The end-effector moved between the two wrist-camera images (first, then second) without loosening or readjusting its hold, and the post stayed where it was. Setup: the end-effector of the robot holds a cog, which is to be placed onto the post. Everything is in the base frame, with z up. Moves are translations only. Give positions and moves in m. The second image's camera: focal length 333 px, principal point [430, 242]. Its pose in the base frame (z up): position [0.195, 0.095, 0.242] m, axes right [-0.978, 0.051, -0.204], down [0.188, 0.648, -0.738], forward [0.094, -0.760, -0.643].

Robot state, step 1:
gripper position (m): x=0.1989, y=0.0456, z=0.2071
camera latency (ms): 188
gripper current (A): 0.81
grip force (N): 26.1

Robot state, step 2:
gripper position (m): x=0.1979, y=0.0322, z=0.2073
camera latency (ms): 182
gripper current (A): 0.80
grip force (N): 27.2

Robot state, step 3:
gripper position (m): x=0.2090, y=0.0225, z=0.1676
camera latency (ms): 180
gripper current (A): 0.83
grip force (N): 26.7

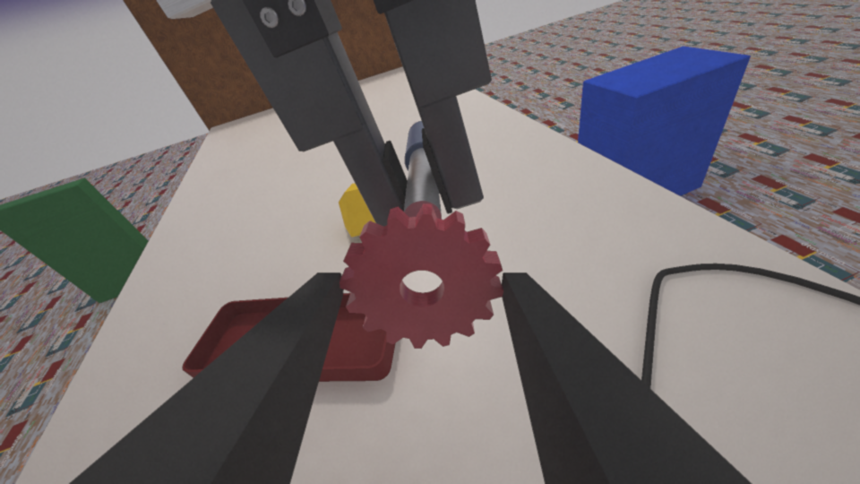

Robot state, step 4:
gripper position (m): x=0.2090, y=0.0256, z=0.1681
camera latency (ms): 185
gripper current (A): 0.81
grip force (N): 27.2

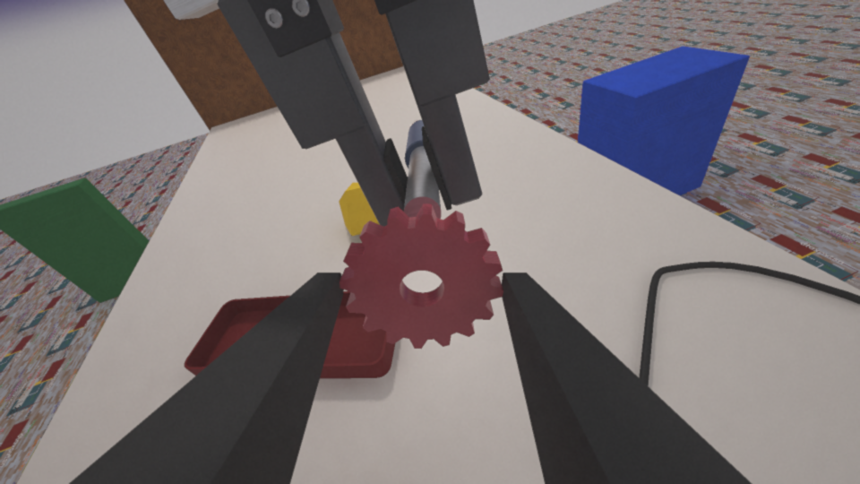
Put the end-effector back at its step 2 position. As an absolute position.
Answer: x=0.1979, y=0.0322, z=0.2073
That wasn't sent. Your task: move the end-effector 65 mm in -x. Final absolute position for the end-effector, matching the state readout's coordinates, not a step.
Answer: x=0.1440, y=0.0256, z=0.1681
